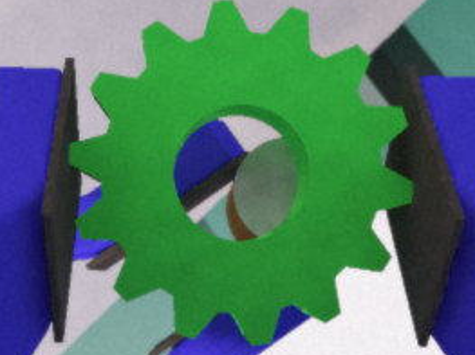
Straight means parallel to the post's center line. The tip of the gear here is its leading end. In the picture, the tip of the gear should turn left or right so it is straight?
right
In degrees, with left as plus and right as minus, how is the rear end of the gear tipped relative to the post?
-6°
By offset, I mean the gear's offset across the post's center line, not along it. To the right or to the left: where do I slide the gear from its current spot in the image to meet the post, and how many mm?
To the right, 5 mm
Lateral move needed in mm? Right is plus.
5 mm
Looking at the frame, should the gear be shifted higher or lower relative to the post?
Lower
